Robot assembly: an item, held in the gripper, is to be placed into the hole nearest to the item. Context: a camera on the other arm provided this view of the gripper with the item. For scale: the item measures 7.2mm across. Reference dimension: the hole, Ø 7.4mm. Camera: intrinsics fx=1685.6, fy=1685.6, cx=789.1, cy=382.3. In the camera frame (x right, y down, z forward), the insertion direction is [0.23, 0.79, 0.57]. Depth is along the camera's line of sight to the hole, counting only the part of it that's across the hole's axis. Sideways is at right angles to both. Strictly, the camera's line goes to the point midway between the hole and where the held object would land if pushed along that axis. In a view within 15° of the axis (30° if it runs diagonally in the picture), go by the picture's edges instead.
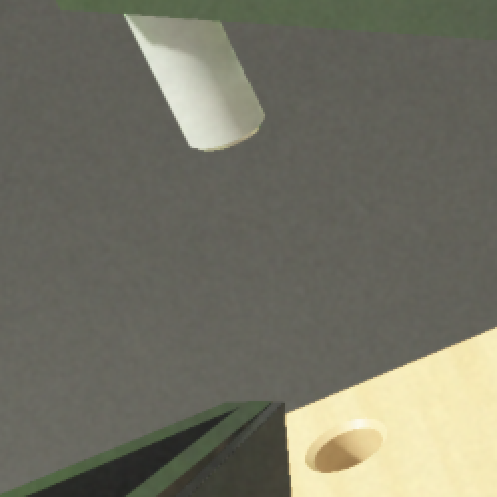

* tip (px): (229, 134)
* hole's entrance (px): (345, 445)
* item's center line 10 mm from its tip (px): (181, 35)
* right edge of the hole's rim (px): (378, 429)
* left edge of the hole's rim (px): (312, 460)
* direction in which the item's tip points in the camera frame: [0.23, 0.78, 0.58]
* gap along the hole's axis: 35.6 mm
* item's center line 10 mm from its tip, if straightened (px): (182, 35)
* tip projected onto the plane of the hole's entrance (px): (371, 433)

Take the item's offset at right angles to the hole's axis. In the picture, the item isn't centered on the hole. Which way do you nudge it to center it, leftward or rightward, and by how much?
Leftward, 2.9 mm
